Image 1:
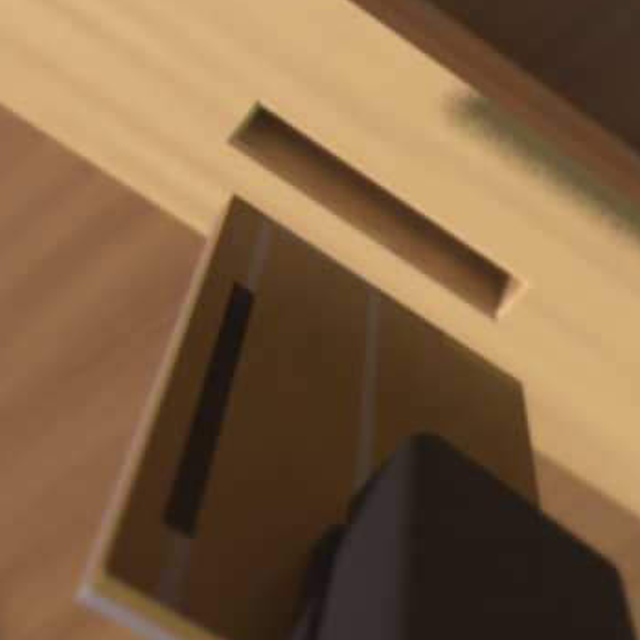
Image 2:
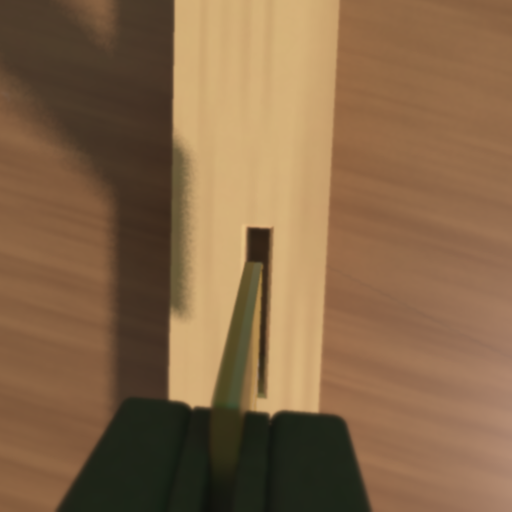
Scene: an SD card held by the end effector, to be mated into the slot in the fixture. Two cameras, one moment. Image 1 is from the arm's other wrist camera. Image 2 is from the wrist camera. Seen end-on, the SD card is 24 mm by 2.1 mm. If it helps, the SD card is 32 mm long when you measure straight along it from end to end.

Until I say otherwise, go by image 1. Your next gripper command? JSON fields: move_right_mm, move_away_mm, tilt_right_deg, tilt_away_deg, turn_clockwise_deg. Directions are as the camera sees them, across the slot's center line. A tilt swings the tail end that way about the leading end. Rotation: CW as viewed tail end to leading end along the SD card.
{"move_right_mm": 0.3, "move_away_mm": -0.1, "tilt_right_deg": 0, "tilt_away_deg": 0, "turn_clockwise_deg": 0}
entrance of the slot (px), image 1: (382, 214)
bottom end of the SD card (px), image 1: (373, 299)
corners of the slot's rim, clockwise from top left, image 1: (260, 106), (524, 285), (496, 316), (234, 141)
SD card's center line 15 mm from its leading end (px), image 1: (362, 447)
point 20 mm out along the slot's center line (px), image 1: (373, 367)
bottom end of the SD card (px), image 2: (250, 353)
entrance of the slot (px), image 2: (254, 313)
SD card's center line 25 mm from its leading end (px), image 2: (230, 490)
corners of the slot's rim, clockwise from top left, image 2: (245, 227), (270, 228), (263, 395), (240, 393)
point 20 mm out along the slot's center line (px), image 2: (243, 383)
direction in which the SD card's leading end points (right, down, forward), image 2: [0.10, -0.13, 0.99]
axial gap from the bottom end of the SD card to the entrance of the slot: 0.0123 m
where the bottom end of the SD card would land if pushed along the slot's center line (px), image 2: (256, 314)
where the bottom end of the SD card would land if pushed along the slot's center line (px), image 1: (378, 215)
